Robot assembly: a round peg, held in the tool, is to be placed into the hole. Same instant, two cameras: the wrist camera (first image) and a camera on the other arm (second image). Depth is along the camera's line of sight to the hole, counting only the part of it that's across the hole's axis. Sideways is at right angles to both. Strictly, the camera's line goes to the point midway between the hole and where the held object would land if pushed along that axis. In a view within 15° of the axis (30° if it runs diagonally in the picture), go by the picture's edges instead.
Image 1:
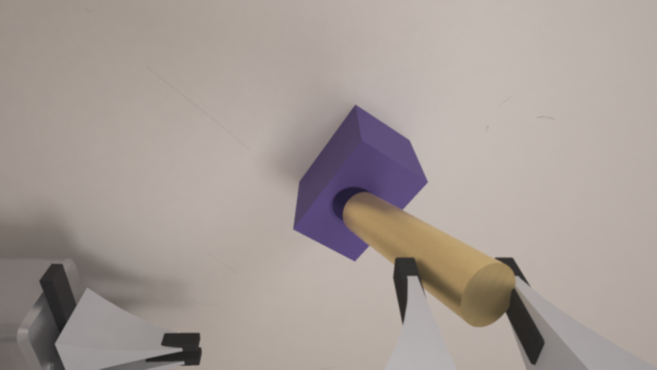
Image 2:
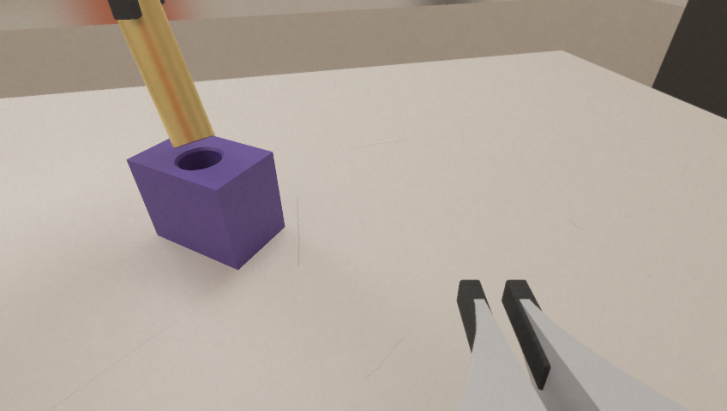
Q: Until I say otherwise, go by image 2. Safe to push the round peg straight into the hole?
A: Not yet. Swing the round peg's rear end 6.9 deg right and 26.2 deg closer to the camera, pivoting on its tip. Move the round peg 0.4 cm closer to the camera. Then guide it straight in.
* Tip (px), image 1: (362, 212)
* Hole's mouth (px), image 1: (353, 207)
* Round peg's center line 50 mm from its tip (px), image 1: (429, 256)
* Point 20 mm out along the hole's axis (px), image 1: (355, 233)
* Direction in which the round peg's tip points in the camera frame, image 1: [-0.37, -0.23, 0.90]
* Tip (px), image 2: (194, 141)
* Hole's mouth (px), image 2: (199, 158)
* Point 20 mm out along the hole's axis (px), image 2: (188, 117)
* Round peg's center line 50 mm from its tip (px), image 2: (147, 30)
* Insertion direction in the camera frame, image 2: [0.01, 0.81, 0.59]
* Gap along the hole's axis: 0.7 cm
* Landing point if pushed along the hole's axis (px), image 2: (198, 154)
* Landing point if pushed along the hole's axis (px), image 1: (361, 204)
